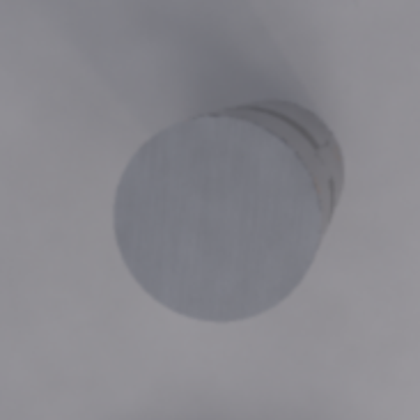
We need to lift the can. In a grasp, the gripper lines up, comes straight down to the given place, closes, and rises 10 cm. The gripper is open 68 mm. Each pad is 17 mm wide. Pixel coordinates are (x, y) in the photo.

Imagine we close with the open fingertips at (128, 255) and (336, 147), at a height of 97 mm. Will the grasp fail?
No.
